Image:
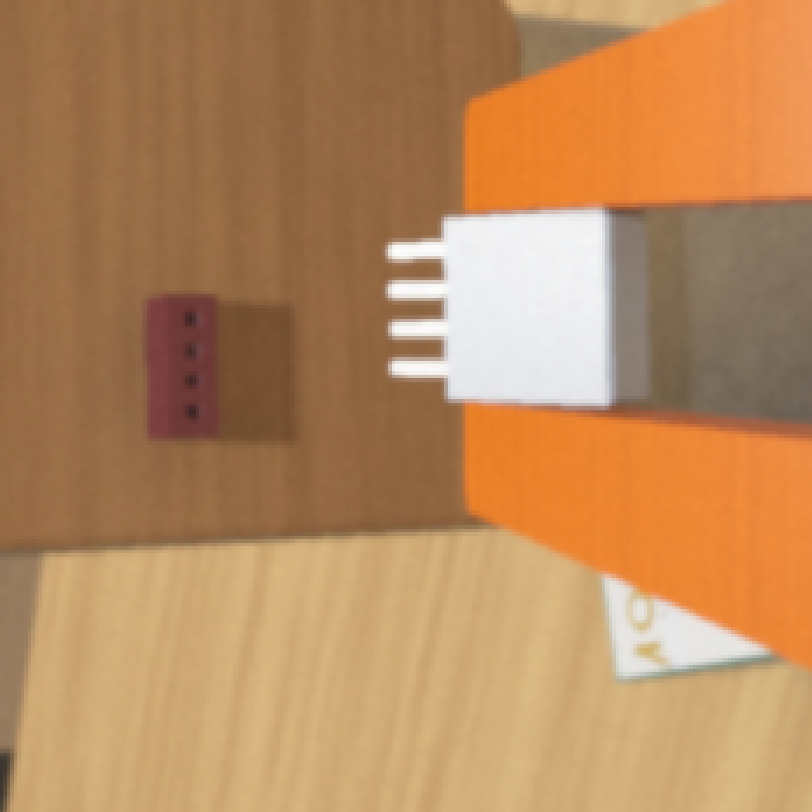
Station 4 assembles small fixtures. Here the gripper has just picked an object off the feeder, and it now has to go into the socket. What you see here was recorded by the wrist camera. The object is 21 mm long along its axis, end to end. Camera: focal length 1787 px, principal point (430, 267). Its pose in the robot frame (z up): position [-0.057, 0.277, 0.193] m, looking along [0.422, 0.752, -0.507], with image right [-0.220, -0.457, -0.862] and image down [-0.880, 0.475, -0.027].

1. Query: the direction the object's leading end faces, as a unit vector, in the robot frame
[0.44, 0.88, 0.18]
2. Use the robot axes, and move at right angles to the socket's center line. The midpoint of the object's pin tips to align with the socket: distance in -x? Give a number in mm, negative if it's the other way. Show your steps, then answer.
Move down in the image ≈ 2.0 mm, along [-0.91, 0.38, -0.13]
Move away from the camera ≈ -0.1 mm, along [0.12, -0.05, -0.99]
x: 2.0 × -0.91 + -0.1 × 0.12 = -1.8 mm
Final answer: +1.8
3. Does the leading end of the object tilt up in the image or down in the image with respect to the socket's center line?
up
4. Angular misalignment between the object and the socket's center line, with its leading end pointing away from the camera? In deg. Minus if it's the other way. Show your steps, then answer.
If it were straight, the object would be seen about 30° from end-on
It's seen about 40° from end-on
Its back end leans 40 - 30 = 10° away from the camera, so its leading end points towards the camera
Final answer: -10
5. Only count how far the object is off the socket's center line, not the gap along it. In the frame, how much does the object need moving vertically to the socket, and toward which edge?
2.0 mm, toward the bottom edge
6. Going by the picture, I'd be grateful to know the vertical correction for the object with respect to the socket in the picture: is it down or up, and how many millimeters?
Down, 2.0 mm
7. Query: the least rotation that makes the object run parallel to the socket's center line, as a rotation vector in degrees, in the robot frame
[-9, 4, 4]
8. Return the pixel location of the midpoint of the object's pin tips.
(395, 309)
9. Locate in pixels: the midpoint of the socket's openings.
(193, 365)
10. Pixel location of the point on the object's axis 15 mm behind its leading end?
(555, 307)
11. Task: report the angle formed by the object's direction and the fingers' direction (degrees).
6
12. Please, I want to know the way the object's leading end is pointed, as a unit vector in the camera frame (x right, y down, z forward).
[-0.65, 0.03, 0.76]
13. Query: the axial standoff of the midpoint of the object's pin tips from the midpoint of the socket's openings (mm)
34.4
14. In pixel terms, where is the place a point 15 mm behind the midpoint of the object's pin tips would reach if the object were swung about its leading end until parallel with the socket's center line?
(520, 289)
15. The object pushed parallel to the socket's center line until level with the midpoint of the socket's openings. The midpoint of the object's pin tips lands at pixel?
(191, 341)
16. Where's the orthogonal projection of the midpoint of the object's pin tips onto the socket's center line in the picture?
(398, 339)
